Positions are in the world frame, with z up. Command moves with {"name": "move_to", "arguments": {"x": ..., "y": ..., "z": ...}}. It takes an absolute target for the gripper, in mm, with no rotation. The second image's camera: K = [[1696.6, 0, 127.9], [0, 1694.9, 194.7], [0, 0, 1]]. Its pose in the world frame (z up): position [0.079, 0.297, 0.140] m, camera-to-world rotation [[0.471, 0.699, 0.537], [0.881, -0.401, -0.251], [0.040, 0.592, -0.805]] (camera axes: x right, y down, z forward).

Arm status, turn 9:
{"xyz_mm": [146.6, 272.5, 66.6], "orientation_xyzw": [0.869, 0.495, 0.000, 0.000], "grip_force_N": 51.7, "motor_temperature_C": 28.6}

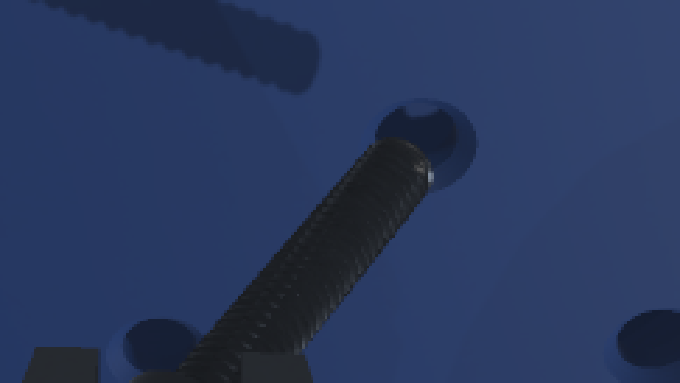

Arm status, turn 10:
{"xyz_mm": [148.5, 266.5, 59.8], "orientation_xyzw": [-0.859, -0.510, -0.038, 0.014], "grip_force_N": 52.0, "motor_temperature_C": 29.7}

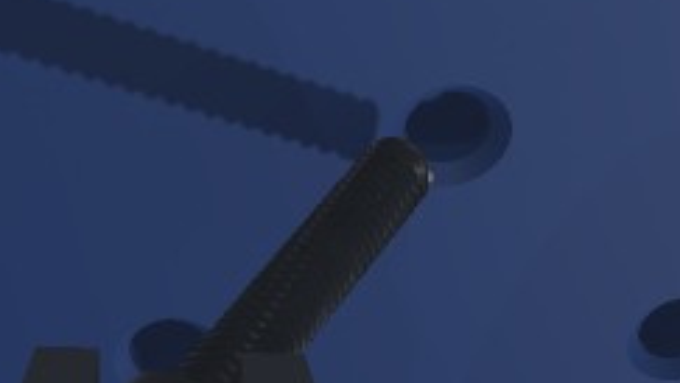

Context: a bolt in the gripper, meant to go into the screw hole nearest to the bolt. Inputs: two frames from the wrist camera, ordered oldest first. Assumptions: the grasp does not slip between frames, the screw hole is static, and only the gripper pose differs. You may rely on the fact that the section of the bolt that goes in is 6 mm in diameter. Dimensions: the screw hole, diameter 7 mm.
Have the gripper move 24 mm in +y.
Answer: {"name": "move_to", "arguments": {"x": 148.5, "y": 290.5, "z": 59.8}}
